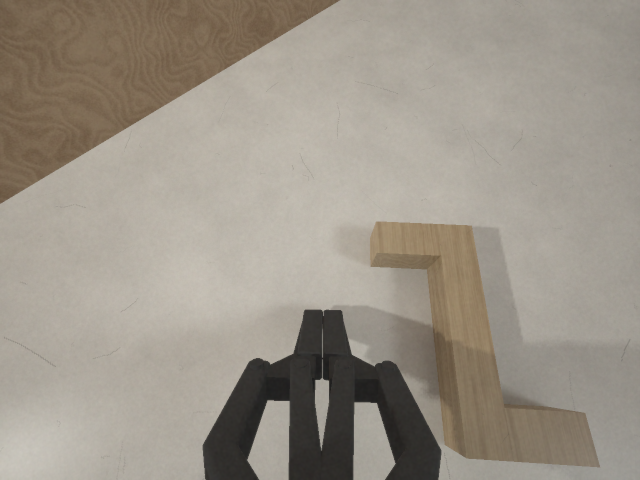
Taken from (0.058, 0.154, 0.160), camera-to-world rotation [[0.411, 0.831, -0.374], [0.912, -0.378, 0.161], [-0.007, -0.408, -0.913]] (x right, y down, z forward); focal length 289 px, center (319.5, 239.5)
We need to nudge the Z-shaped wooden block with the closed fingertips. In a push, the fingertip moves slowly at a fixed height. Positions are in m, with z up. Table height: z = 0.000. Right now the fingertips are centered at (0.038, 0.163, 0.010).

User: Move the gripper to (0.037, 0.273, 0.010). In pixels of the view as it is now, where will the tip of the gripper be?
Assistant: (497, 236)

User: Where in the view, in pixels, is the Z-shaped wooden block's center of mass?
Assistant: (459, 327)

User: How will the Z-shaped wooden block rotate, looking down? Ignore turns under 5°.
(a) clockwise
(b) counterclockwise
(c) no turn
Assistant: a
